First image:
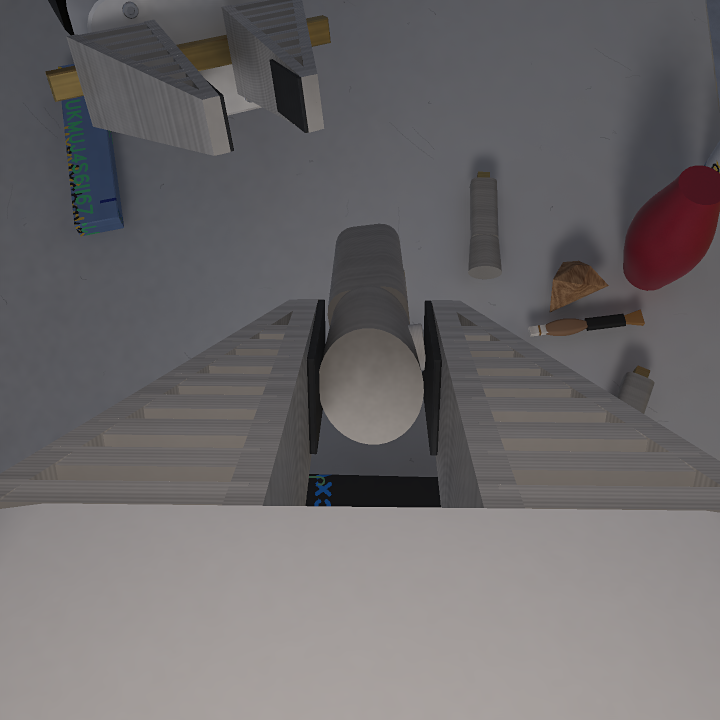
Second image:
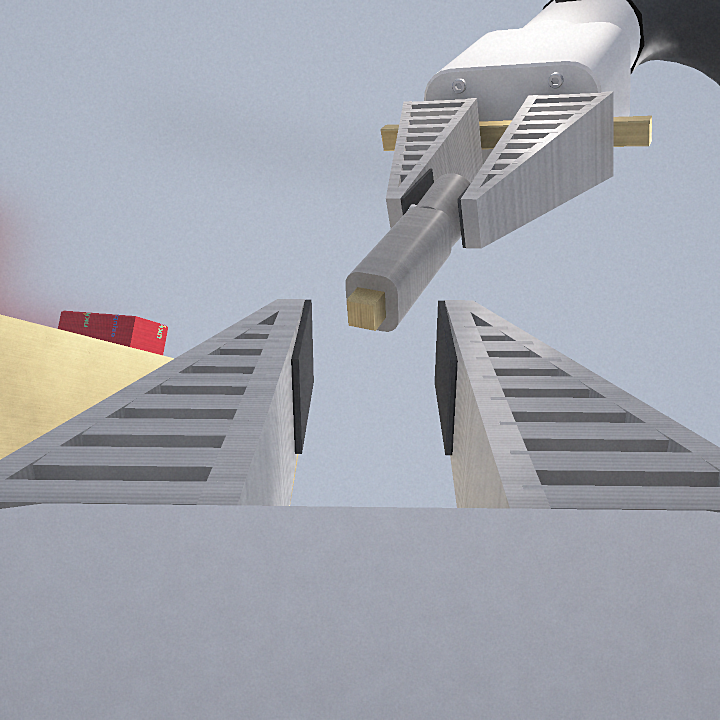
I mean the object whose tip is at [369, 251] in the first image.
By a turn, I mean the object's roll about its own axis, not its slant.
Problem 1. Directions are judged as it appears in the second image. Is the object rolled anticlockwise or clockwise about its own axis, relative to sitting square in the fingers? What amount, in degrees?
Clockwise, 7°

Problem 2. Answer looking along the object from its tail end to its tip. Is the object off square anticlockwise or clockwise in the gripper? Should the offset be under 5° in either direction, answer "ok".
Anticlockwise

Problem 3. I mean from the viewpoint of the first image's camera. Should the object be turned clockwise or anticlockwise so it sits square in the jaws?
Clockwise
